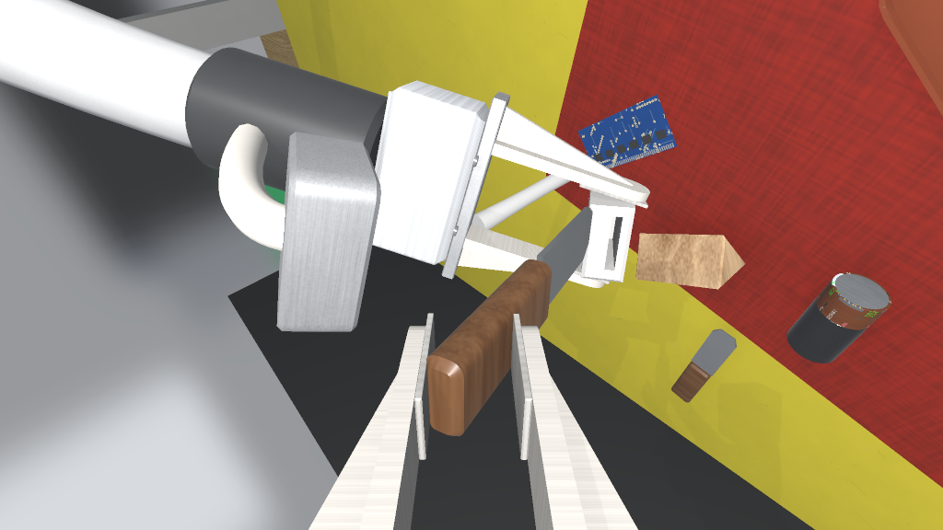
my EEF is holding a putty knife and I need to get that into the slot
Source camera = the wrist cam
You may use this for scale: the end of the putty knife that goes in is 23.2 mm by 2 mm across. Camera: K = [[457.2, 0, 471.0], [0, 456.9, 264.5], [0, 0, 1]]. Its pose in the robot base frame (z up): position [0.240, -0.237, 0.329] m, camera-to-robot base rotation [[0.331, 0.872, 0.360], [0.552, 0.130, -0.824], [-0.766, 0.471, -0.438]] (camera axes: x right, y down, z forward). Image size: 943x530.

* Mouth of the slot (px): (613, 244)
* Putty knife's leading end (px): (589, 227)
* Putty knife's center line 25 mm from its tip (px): (571, 249)
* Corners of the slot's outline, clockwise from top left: (612, 216), (622, 217), (614, 270), (604, 269)
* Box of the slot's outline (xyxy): [604, 216, 622, 270]
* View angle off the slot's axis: 24 degrees
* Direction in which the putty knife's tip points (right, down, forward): [0.48, -0.39, 0.78]
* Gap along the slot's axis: 4 mm
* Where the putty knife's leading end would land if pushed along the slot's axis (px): (589, 223)
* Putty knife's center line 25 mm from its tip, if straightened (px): (588, 252)
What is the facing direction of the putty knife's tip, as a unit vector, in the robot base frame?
[0.10, -0.43, -0.90]
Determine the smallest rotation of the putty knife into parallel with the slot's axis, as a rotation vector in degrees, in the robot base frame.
[-14, 4, -4]
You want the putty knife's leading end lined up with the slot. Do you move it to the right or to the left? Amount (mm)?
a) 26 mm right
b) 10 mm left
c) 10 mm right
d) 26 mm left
c
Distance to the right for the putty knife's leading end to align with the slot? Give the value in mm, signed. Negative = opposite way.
10
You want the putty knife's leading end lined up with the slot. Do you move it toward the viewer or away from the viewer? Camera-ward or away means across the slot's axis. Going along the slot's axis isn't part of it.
Away
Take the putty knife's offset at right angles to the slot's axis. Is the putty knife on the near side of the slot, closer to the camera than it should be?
Yes
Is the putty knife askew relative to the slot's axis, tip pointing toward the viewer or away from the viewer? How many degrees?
2 degrees away
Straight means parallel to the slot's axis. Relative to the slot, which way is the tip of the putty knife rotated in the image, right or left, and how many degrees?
Right, 14 degrees
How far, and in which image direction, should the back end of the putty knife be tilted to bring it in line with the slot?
14° to the right
